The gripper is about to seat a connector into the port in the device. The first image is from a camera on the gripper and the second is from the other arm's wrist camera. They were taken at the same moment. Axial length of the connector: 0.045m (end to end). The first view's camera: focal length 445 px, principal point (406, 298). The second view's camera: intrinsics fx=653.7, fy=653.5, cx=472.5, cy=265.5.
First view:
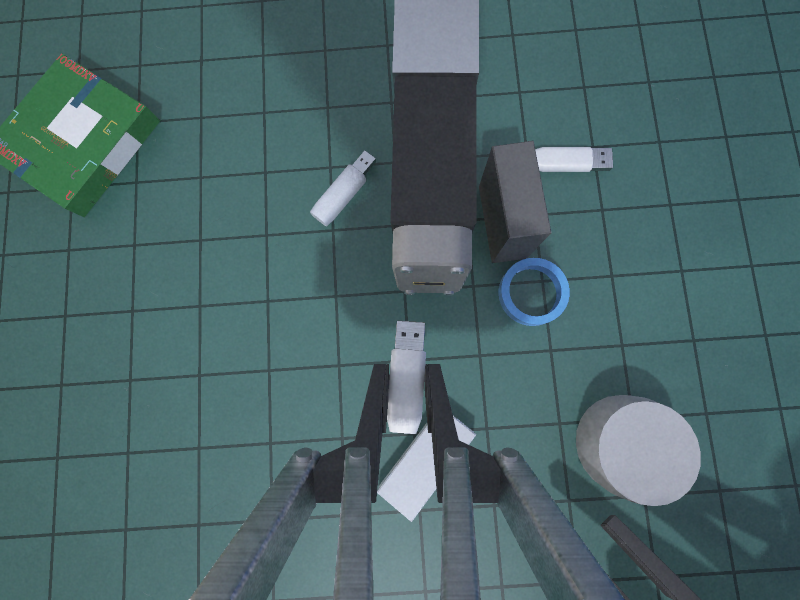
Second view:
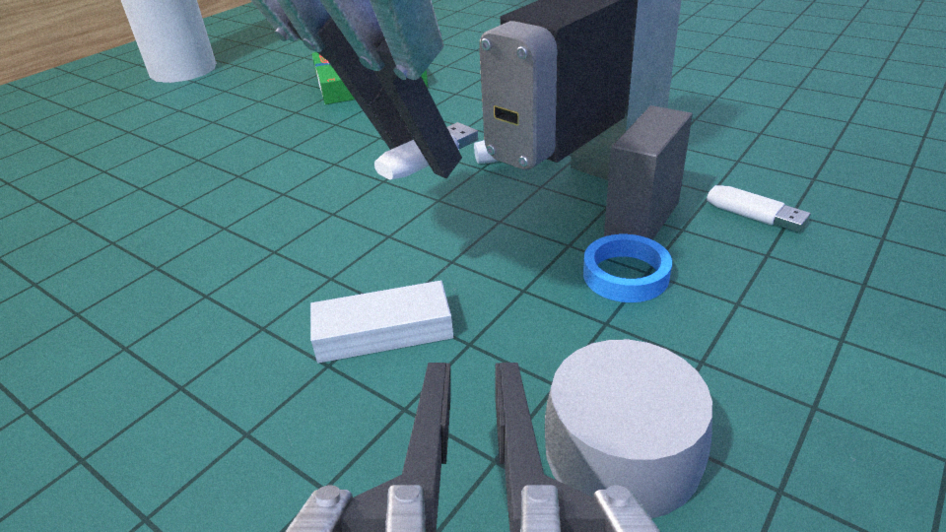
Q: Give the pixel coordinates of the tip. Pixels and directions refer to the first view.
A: (411, 322)
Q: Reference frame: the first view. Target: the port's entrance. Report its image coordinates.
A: (428, 283)
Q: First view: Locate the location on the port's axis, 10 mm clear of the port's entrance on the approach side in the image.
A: (428, 307)
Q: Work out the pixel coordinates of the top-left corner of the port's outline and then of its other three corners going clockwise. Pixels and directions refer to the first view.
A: (414, 282), (443, 282), (443, 285), (414, 284)
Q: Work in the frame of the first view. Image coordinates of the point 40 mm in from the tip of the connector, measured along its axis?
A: (403, 419)
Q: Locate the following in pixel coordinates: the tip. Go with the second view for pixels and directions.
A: (468, 131)
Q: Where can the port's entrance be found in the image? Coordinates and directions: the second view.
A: (506, 115)
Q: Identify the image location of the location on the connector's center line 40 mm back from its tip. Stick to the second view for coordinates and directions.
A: (393, 165)
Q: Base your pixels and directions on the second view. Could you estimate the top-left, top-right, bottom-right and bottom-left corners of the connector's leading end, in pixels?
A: (457, 121), (478, 130), (478, 140), (458, 131)
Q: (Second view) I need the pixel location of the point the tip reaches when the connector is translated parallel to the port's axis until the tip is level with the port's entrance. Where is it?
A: (493, 117)
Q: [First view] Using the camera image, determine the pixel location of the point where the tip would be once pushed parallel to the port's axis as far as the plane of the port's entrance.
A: (411, 284)
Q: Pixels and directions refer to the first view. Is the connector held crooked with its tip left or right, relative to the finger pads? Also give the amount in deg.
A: Right, 4°
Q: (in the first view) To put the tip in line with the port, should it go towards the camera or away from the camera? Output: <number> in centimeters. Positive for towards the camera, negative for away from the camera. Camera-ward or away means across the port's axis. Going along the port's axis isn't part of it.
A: 0.27
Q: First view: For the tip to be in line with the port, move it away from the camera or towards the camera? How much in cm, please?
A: Towards, 0.27 cm
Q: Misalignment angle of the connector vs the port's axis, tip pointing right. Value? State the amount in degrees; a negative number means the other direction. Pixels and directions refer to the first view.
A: 3
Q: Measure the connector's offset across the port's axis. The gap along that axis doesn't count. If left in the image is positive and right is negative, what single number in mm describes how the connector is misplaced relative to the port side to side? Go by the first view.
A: +7.2 mm
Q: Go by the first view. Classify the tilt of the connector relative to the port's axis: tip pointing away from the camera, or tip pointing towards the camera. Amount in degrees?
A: Away, 2°
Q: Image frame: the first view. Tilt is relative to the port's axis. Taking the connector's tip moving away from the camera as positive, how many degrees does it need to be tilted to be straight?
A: -2°
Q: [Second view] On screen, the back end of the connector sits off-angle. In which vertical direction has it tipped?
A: Up
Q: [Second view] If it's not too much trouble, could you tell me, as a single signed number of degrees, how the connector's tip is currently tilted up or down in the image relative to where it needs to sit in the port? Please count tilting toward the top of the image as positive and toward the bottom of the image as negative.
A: -3°
